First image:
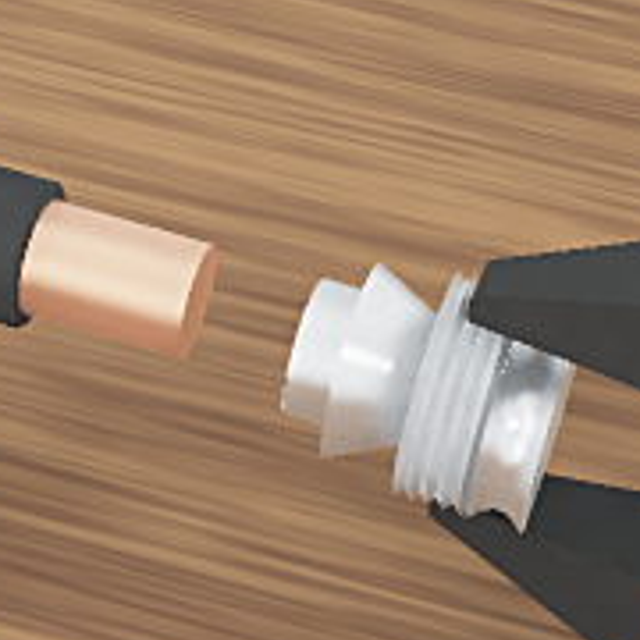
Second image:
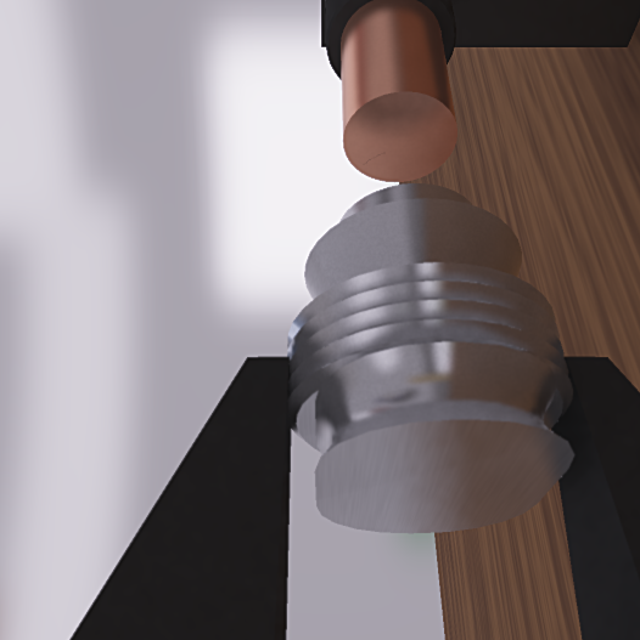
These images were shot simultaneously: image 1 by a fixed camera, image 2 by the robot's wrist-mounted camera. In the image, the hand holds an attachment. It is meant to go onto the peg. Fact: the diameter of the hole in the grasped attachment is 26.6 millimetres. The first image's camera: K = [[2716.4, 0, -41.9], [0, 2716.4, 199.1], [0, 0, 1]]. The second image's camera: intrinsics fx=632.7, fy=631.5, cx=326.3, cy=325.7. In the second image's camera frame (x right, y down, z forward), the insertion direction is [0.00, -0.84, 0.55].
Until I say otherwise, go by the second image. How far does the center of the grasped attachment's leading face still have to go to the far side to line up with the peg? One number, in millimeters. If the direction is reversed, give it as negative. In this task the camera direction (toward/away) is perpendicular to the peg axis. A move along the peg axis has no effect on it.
-3.6
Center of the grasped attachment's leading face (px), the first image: (303, 345)
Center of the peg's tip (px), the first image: (197, 301)
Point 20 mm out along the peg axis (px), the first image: (289, 328)
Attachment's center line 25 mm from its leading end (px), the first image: (421, 381)
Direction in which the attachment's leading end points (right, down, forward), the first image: [-0.92, -0.27, 0.27]
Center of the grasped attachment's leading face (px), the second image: (407, 234)
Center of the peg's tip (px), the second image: (399, 140)
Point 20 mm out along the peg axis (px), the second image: (406, 207)
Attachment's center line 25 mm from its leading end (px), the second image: (418, 339)
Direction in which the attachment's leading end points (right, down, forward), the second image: [-0.01, -0.84, 0.55]
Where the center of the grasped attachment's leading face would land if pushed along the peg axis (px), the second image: (399, 153)
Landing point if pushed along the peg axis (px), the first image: (192, 313)
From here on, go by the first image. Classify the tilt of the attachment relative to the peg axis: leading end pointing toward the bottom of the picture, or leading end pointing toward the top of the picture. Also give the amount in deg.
0°
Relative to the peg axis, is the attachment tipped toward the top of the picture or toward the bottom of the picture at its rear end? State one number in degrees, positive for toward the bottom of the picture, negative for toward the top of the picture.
0
